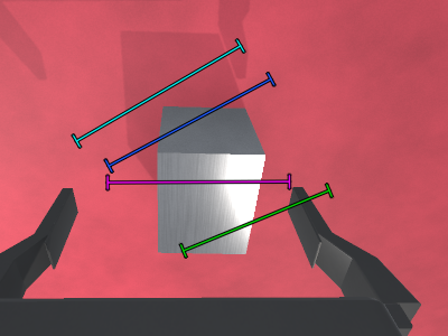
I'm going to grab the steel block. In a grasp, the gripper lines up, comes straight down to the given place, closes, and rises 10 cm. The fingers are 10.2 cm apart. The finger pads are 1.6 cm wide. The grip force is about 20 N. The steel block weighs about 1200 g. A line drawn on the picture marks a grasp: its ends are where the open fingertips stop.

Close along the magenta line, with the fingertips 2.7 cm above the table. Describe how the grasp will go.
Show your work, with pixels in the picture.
Open fingertips: (107, 182) and (289, 181)
Way in: clear.
The fingers overlap it by 1.6 cm from their tips.
Width at the pads: 4.9 cm
Once gripped, the pads press on it head-on.
Weight: about 1200 g
Center of mass: (203, 178), 0.3 cm horizontally from the middle of where it's gripped
The pads can hold that.
Answer: It's held firmly, and lifts cleanly.
